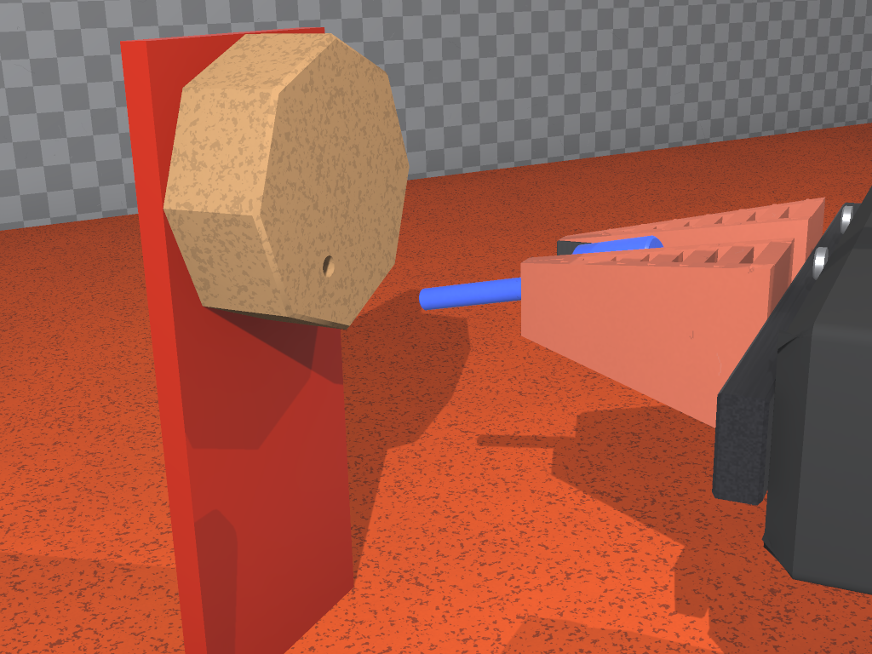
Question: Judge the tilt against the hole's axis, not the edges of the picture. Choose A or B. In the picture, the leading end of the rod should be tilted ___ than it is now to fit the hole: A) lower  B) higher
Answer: B
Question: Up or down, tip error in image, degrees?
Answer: Down 11°
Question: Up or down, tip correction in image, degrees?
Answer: Up 11°
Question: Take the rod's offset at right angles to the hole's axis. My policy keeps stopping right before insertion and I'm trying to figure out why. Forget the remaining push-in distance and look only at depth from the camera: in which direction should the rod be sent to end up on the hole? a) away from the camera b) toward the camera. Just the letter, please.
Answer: b
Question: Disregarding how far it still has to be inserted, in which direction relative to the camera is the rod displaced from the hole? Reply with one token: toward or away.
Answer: away
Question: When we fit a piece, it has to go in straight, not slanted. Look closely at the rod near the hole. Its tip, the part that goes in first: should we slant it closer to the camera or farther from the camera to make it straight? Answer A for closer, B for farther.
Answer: A
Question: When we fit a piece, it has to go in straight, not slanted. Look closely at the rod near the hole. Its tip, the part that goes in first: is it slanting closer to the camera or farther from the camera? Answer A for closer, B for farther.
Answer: B
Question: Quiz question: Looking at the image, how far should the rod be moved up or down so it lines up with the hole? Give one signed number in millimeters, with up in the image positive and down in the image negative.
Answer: +4.6 mm
